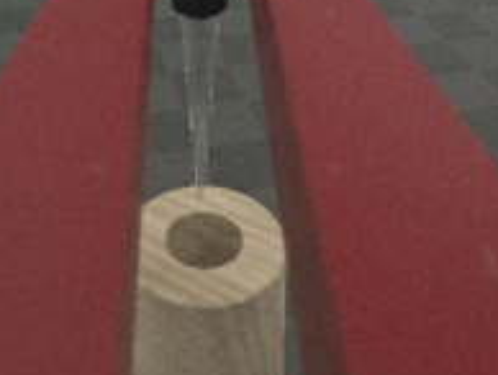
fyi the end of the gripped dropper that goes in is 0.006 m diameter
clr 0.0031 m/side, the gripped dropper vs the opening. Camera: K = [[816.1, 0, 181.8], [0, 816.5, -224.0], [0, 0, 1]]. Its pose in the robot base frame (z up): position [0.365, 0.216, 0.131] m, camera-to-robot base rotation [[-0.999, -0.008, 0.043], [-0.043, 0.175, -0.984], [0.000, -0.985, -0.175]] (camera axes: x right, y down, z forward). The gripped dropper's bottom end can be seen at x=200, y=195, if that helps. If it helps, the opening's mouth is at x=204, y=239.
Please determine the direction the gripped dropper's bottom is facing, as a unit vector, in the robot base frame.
[-0.01, -0.13, -0.99]
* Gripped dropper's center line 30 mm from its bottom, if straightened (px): x=201, y=24

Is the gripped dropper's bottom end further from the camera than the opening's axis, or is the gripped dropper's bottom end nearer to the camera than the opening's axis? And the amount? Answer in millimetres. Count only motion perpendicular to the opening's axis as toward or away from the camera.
Further, 6.6 mm

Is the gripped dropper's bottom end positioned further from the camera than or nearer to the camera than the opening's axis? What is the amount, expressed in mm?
Further, 6.6 mm
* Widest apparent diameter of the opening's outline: 78 px
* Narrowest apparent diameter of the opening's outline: 57 px

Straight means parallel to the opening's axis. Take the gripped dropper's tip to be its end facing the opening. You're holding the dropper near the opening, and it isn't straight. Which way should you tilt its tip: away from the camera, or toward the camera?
toward

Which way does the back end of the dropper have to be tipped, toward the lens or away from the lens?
Away from the lens

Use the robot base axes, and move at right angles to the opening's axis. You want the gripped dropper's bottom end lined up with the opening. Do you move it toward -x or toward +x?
-x
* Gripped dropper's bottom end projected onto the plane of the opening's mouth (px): x=200, y=209

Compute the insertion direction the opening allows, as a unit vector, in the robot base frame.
[0.00, 0.00, -1.00]

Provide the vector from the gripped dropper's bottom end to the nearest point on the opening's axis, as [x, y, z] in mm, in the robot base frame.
[-0.7, 6.6, 0.0]

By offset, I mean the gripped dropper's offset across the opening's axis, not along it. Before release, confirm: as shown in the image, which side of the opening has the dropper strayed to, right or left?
Left

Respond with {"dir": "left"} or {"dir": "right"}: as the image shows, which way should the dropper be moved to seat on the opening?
{"dir": "right"}
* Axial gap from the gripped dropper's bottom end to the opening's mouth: 2.5 mm
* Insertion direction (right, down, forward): [0.00, 0.98, 0.18]
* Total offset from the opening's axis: 6.6 mm
